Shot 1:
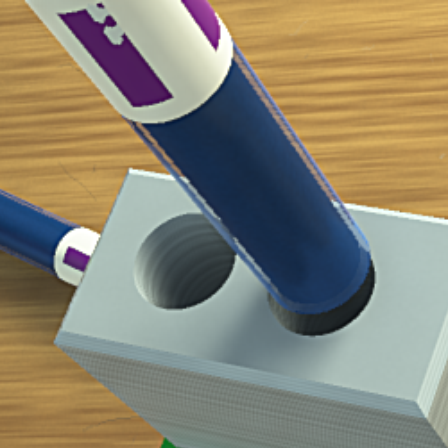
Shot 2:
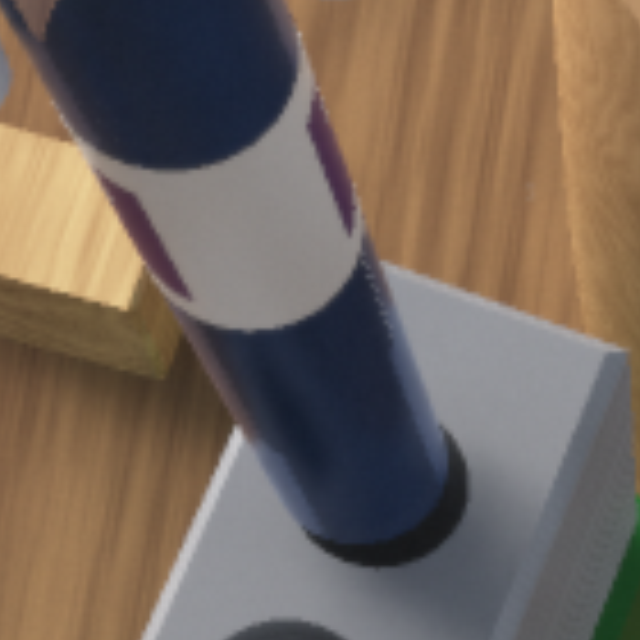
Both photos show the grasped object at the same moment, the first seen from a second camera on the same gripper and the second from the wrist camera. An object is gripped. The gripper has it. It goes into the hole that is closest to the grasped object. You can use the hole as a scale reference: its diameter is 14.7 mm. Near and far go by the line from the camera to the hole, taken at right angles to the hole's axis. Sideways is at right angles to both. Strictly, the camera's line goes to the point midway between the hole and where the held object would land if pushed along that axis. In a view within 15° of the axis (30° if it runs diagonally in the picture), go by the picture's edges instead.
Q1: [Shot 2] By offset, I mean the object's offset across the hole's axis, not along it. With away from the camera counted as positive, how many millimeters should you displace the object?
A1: -1.0 mm
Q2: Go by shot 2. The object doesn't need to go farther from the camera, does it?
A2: No, it doesn't.
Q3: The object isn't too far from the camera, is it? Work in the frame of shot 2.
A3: Yes, it is.
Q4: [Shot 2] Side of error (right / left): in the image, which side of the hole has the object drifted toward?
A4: Left
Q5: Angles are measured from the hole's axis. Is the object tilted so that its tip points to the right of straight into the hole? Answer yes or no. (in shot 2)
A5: yes
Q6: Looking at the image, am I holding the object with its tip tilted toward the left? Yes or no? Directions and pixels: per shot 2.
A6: No
